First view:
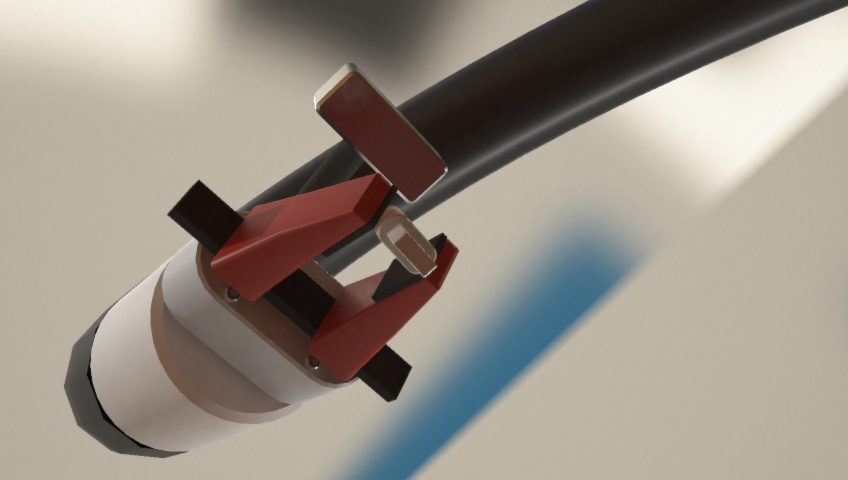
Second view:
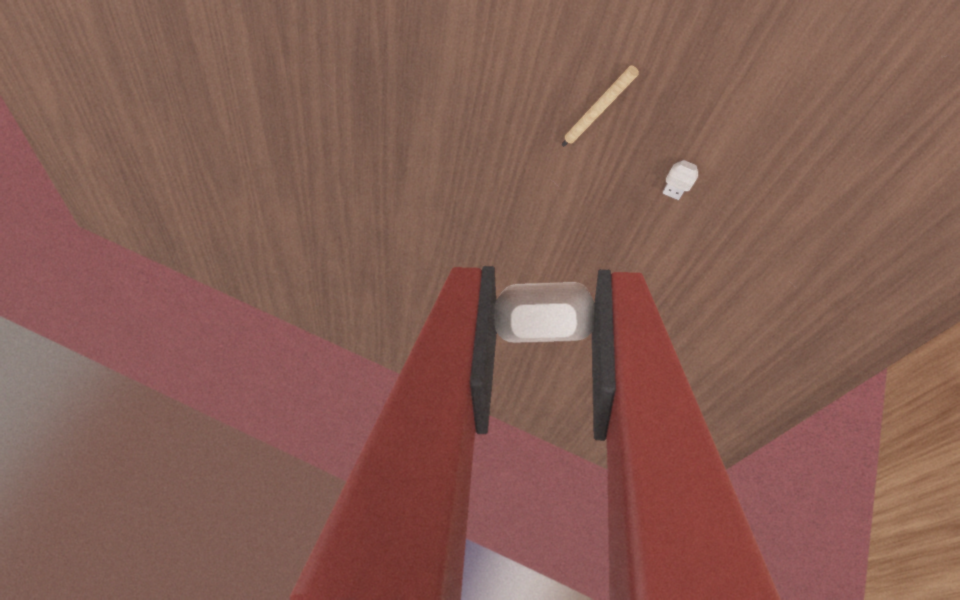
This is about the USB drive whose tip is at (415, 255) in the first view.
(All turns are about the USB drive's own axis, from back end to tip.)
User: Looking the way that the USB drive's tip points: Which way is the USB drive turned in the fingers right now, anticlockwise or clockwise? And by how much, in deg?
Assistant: anticlockwise, 4°
